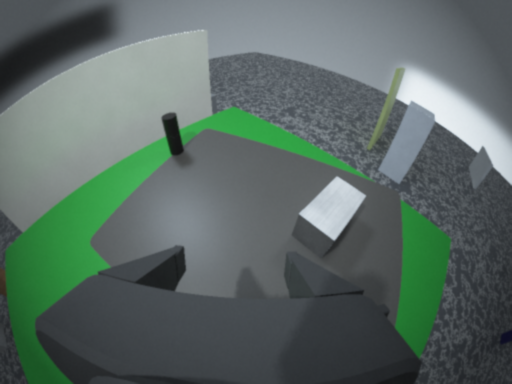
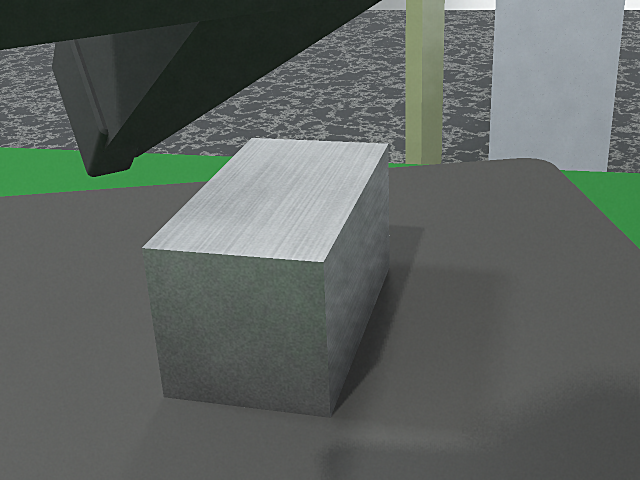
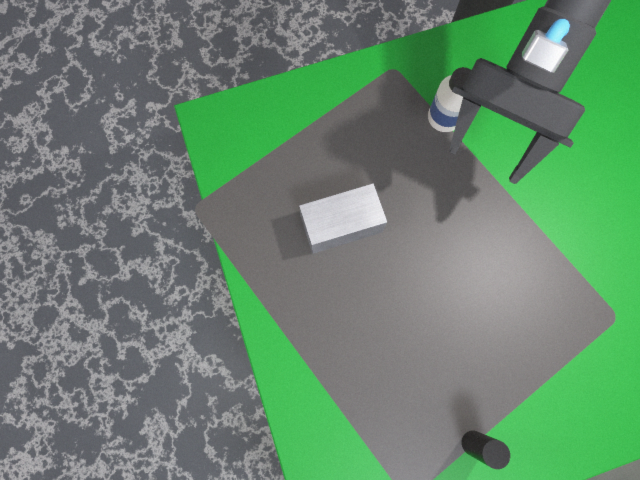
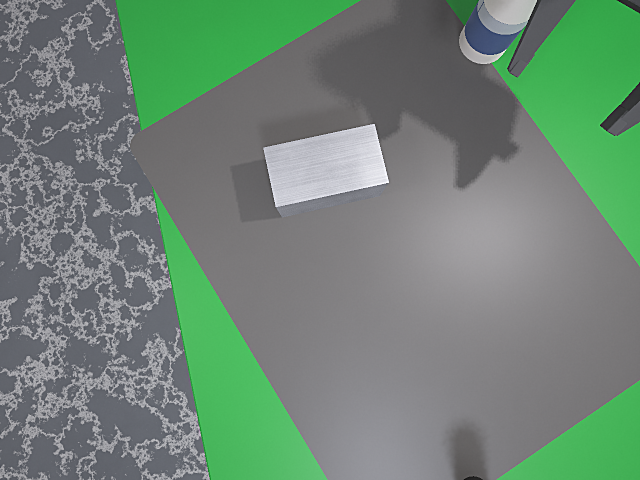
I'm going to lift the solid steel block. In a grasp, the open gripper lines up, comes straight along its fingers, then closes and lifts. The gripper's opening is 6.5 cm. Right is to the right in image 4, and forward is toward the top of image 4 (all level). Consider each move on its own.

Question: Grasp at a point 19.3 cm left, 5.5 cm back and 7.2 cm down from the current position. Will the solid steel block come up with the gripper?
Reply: No.

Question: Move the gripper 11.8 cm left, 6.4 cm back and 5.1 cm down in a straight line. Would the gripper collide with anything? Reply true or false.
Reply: false

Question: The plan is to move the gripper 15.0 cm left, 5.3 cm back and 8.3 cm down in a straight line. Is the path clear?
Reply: No.
